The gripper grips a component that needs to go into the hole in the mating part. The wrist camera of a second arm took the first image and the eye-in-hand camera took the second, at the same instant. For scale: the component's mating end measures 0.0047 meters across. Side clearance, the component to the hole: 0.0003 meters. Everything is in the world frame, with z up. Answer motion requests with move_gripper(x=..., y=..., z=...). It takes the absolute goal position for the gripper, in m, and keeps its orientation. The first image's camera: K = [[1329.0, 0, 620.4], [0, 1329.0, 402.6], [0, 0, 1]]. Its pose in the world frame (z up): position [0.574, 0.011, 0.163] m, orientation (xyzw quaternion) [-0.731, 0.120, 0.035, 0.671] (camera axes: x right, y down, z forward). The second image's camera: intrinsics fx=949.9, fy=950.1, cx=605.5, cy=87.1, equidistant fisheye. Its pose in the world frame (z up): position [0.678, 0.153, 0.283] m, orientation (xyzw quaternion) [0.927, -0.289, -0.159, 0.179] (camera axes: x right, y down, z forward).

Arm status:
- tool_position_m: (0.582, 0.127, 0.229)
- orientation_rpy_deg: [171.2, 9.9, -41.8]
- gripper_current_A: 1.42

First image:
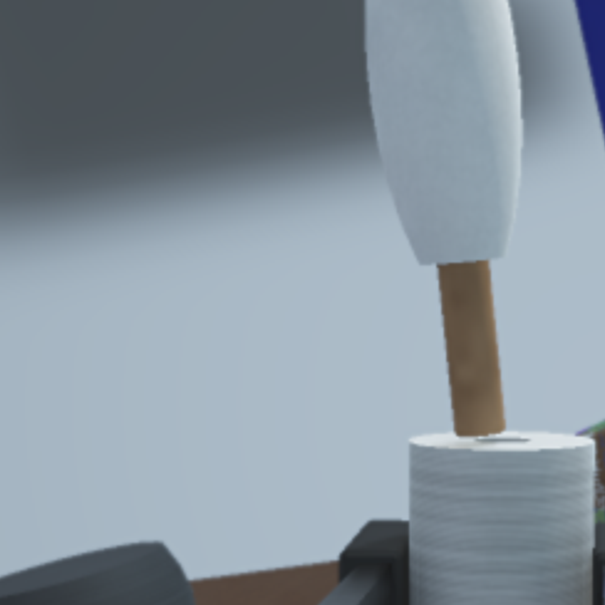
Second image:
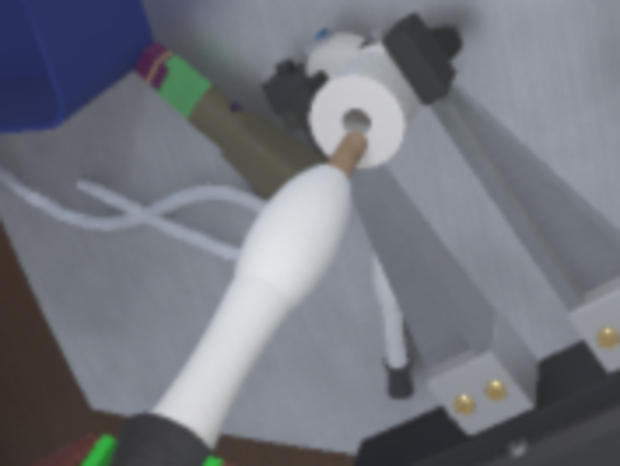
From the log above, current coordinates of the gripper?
(0.582, 0.127, 0.229)
